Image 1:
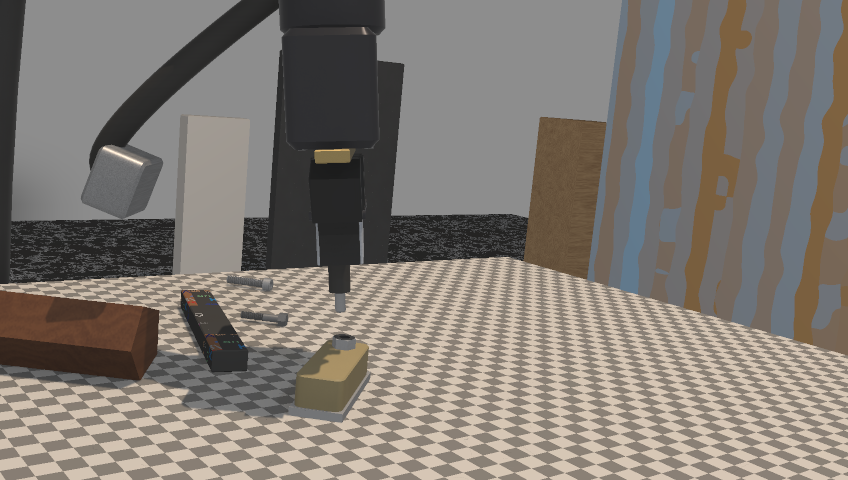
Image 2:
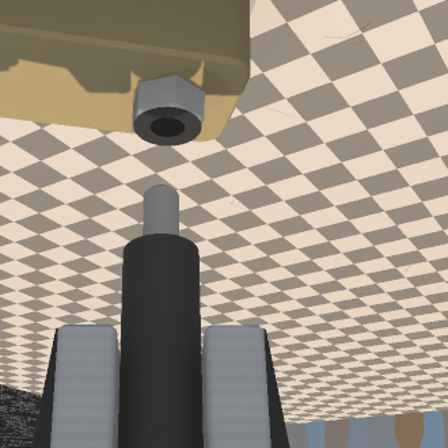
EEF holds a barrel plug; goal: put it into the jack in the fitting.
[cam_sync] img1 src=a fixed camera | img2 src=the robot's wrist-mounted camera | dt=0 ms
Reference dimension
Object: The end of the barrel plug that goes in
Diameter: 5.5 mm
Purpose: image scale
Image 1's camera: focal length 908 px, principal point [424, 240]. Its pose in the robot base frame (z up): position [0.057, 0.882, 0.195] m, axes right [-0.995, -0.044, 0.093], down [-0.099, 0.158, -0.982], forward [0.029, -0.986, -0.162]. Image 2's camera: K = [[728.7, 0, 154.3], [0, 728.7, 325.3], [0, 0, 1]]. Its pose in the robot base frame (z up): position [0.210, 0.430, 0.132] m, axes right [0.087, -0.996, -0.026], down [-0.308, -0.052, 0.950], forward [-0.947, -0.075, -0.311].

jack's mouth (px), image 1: [344, 337]
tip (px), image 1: [340, 311]
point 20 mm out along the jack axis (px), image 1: [347, 300]
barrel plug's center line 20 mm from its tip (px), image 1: [339, 274]
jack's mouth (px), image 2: [167, 127]
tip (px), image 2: [161, 192]
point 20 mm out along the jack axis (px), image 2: [164, 238]
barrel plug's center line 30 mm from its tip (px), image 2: [160, 373]
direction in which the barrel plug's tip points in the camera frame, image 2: [0.01, -0.91, 0.42]
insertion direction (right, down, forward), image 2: [0.03, -0.95, 0.31]
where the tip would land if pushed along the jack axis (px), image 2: [163, 116]
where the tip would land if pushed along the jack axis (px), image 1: [338, 337]

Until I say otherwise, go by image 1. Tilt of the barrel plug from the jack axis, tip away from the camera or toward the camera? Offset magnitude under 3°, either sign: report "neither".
neither

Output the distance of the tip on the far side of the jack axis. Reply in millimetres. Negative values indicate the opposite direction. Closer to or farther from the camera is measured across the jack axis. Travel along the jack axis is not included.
-1

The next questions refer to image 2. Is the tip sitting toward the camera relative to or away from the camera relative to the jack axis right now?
toward
